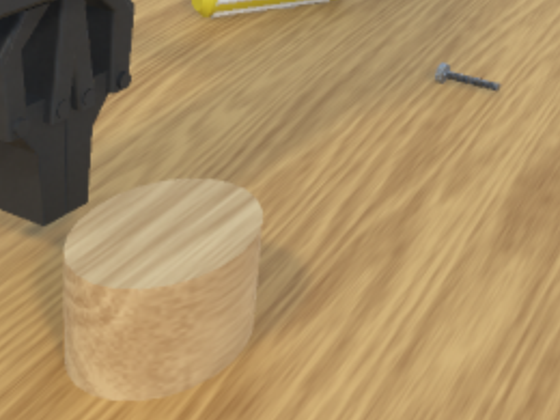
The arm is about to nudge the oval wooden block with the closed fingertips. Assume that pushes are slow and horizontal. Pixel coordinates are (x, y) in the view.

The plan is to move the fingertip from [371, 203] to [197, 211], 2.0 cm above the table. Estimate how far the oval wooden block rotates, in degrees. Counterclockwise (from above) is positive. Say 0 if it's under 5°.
26
